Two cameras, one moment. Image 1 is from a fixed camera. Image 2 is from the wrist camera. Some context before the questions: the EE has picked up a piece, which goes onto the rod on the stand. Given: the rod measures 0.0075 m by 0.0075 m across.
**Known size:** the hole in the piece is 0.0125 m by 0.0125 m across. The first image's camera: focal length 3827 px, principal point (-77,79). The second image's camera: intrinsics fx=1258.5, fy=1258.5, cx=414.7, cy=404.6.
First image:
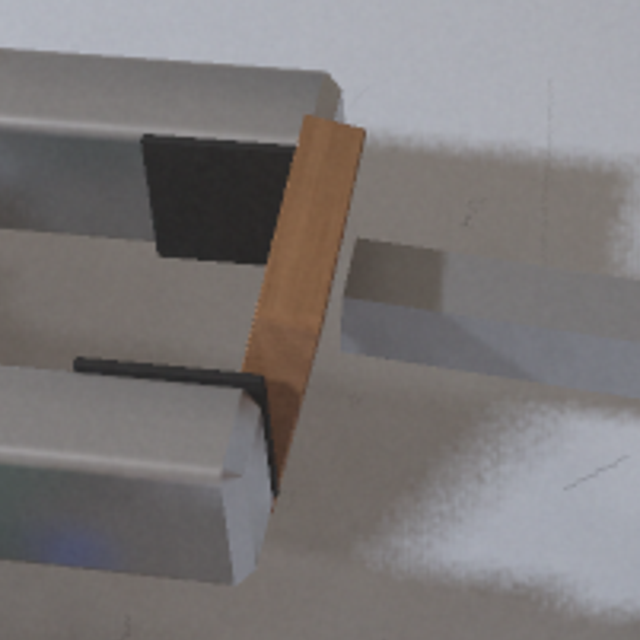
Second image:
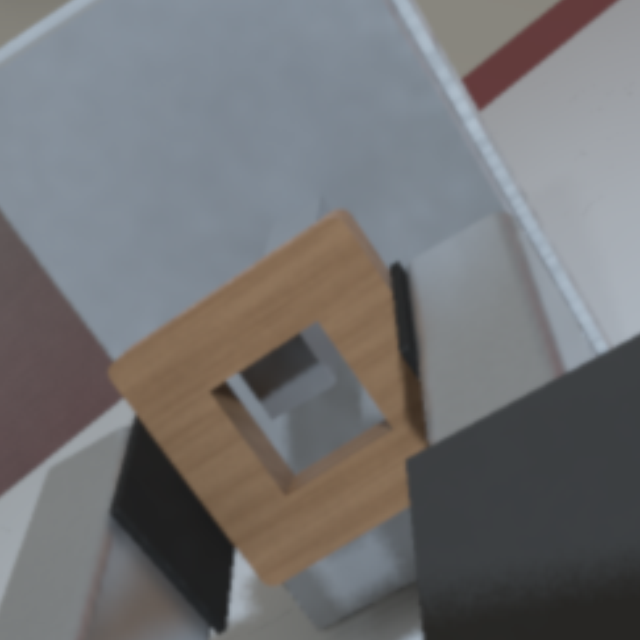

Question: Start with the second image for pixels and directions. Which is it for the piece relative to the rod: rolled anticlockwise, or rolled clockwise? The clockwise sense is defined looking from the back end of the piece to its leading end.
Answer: Anticlockwise
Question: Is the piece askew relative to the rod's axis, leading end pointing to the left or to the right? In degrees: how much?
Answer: 5° right
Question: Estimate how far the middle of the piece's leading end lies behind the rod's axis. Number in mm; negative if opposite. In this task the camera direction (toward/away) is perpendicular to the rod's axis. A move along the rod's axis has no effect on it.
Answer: 1
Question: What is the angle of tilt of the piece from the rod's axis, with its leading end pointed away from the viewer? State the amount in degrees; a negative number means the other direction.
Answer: 7
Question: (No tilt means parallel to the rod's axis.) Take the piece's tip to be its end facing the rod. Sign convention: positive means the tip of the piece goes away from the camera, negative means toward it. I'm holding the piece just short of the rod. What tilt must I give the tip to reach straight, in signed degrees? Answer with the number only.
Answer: -7
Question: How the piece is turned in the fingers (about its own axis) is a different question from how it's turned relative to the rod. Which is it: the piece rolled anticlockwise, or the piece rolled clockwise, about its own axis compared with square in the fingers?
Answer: Anticlockwise
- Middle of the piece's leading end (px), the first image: (319,322)
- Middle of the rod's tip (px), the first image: (348,294)
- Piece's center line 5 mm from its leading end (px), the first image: (266,309)
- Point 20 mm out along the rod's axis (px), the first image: (134,261)
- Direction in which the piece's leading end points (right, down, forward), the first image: [0.97, 0.24, -0.09]
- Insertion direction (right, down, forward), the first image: [0.97, 0.14, -0.20]
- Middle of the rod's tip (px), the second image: (282,373)
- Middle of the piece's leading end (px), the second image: (309,392)
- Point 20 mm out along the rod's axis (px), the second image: (263,465)
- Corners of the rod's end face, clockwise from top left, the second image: (230,361), (293,324), (335,384), (272,420)
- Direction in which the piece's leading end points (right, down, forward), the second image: [0.06, -0.29, 0.95]
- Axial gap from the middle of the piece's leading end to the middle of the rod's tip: 2 mm
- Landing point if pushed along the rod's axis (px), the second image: (311,383)
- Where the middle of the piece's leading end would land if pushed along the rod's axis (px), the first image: (343,326)
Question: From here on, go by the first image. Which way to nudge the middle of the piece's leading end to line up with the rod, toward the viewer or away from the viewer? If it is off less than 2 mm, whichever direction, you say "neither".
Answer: neither
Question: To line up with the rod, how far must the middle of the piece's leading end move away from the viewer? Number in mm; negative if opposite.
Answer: -1
